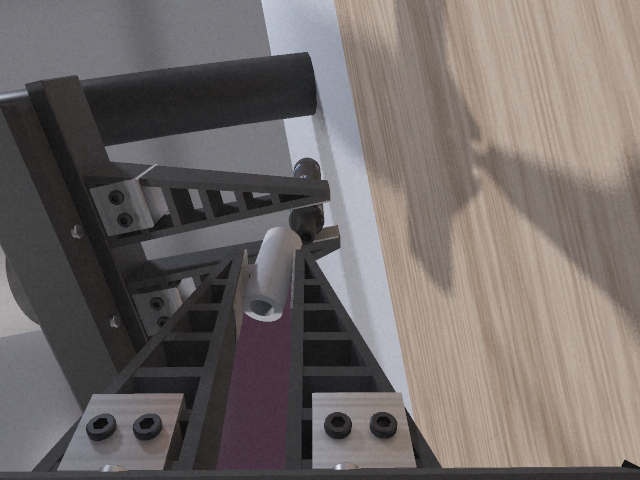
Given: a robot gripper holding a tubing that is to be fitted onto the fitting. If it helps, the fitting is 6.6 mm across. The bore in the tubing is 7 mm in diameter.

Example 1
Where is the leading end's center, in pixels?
(283, 240)

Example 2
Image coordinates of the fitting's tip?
(306, 237)

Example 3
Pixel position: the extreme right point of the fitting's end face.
(314, 237)

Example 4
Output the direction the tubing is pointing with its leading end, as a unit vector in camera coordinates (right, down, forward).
[0.17, -0.69, 0.71]

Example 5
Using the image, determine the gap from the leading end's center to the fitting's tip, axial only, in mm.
2.5 mm

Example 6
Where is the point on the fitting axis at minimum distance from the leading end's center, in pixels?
(306, 240)

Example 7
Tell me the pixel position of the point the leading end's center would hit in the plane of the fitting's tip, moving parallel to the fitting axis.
(283, 237)

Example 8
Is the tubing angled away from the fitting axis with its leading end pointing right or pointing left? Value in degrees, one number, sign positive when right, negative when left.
+9

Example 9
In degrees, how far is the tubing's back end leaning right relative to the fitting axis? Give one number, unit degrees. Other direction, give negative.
-9

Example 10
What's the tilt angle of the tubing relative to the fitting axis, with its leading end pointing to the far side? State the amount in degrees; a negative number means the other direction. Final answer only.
-24

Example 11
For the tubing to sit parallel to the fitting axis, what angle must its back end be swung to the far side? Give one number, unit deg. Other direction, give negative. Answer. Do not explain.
-24
